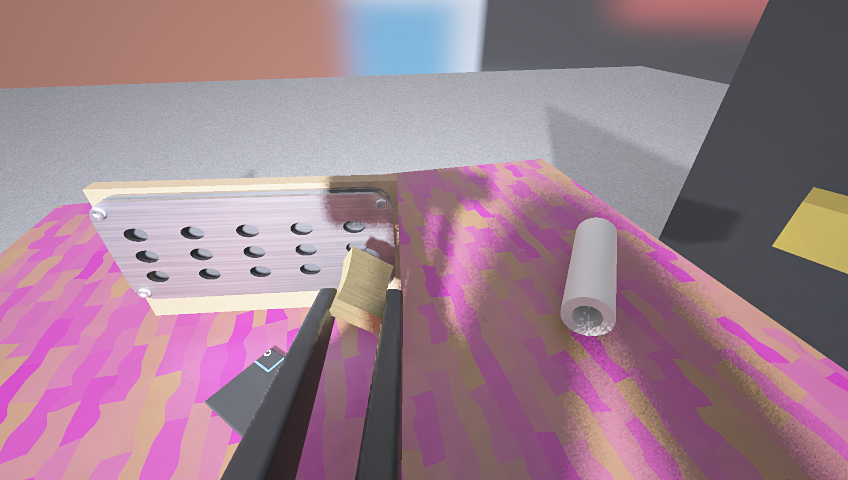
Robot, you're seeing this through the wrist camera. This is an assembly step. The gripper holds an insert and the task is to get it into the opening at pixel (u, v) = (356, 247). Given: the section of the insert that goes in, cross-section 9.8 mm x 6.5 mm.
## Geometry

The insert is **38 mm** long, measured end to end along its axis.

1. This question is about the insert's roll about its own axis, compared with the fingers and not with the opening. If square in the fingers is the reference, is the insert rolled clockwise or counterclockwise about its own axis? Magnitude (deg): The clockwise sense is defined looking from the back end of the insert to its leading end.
32 degrees clockwise
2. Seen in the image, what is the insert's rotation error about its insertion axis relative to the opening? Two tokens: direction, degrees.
clockwise 32
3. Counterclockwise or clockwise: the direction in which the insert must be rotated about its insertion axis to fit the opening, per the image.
counterclockwise
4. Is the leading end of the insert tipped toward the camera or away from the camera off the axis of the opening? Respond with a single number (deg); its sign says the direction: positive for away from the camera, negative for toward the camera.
-1
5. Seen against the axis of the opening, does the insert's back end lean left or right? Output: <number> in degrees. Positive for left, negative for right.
+6
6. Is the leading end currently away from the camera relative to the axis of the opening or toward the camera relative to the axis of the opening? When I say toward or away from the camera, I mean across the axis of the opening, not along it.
Toward
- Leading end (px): (370, 255)
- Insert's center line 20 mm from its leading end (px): (364, 284)
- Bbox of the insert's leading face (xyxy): [361, 248, 380, 261]
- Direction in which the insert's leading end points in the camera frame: [0.01, -0.57, 0.82]
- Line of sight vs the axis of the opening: 36 degrees
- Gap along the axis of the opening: 0.0278 m
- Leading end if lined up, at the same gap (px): (352, 281)
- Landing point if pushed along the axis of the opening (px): (372, 223)
